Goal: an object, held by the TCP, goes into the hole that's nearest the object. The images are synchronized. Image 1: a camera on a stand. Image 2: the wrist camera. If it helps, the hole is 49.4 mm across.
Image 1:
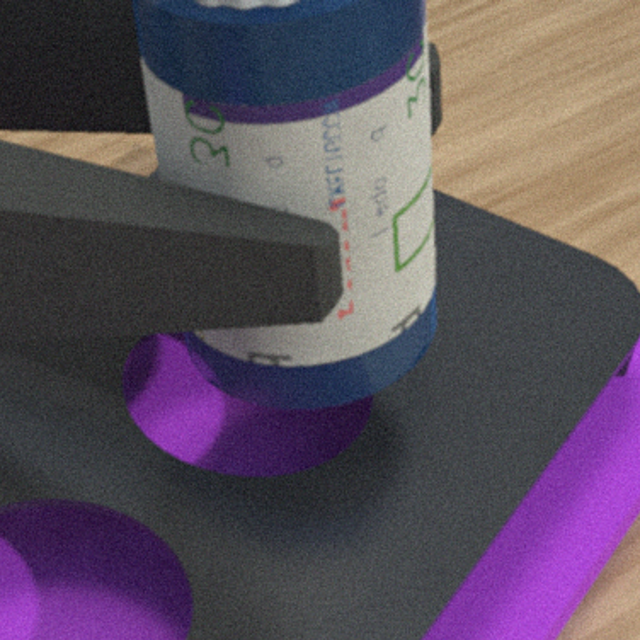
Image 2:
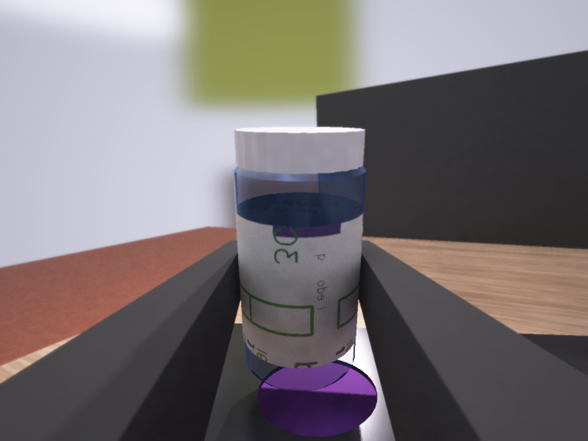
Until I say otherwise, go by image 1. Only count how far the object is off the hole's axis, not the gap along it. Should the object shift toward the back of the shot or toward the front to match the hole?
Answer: Toward the front

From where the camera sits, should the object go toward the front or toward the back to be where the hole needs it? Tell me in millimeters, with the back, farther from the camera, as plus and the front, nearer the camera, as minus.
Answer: -4 mm

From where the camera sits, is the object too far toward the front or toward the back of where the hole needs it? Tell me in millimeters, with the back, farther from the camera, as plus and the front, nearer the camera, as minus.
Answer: +4 mm

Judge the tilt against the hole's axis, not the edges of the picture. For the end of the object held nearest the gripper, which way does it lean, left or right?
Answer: left

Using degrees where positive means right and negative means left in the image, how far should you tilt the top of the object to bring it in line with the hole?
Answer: 11°

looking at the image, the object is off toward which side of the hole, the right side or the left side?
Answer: the right side
